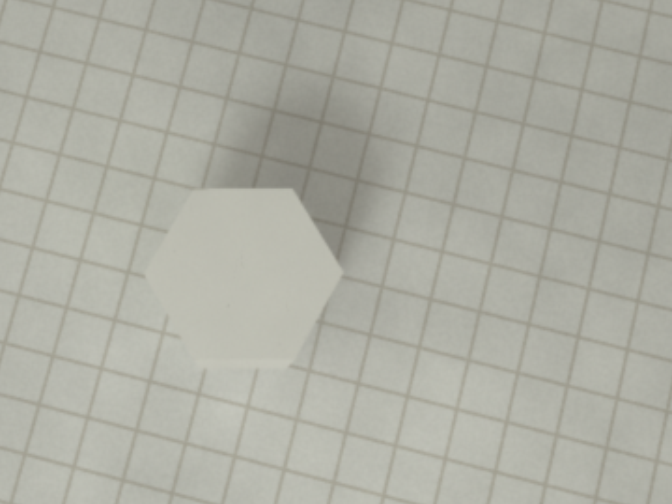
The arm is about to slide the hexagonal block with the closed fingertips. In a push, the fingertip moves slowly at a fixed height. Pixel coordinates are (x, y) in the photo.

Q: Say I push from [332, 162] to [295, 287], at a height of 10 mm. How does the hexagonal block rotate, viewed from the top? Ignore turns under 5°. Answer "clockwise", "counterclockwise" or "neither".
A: clockwise
